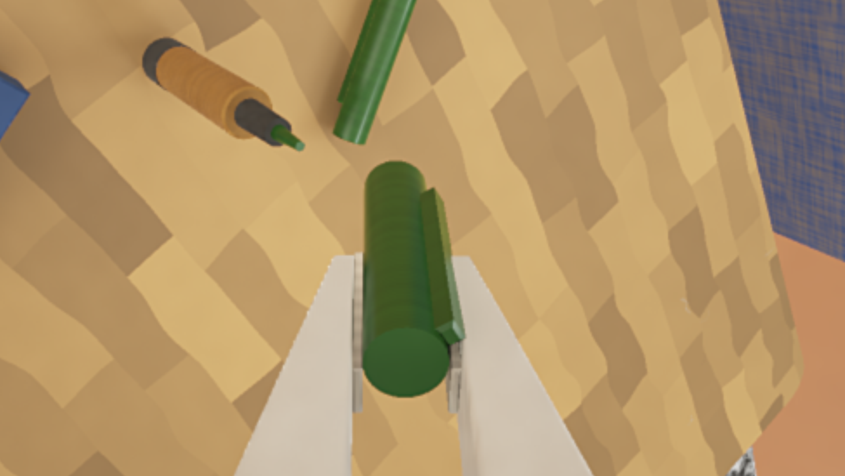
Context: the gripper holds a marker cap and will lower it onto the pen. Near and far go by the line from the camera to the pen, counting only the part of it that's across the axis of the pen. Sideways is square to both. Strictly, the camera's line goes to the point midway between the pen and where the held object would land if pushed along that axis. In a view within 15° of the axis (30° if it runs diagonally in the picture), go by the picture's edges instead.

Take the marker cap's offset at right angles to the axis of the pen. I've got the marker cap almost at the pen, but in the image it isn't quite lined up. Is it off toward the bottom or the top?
top

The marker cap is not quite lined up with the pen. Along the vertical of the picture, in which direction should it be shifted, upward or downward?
Downward

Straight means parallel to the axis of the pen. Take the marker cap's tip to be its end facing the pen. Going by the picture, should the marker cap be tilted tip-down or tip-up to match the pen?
tip-down

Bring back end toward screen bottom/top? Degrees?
Toward screen top, 23°

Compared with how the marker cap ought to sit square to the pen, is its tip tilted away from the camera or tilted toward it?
Away from the camera

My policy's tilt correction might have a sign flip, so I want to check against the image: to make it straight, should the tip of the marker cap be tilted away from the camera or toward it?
The tip should be tilted toward the camera.
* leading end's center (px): [395, 187]
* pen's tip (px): [300, 146]
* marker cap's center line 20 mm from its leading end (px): [399, 253]
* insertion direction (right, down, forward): [-0.55, -0.29, 0.79]
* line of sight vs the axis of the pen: 34°
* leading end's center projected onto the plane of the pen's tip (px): [308, 135]
